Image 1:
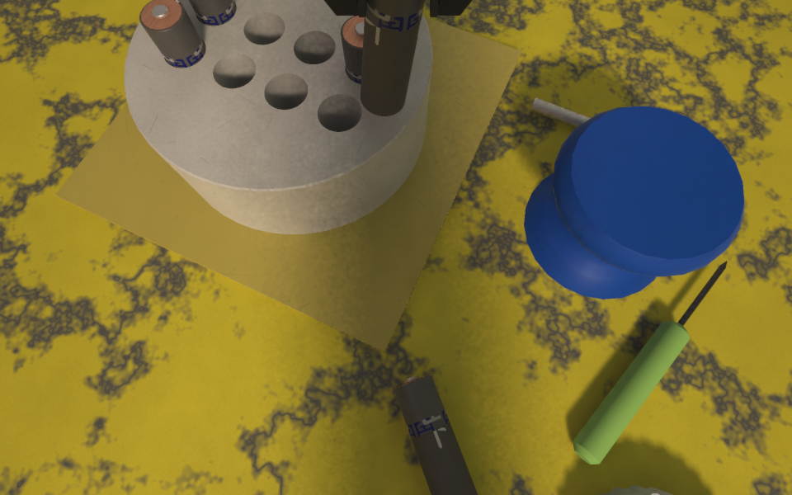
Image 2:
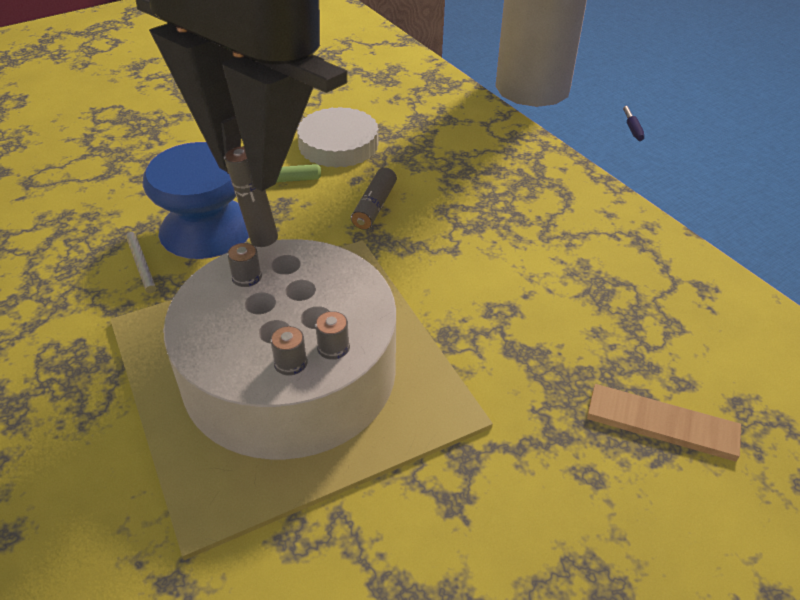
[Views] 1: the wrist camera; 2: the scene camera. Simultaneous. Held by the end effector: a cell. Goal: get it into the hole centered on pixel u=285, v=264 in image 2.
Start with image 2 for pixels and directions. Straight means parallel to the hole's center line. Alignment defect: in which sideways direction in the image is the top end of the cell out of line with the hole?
Left

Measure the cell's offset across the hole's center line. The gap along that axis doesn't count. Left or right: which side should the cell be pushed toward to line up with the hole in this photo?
right

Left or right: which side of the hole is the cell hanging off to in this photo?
left

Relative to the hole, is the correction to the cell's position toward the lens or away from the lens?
Toward the lens

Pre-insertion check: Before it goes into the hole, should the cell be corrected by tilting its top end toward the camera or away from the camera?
Its top end should be tilted 4° toward the camera.
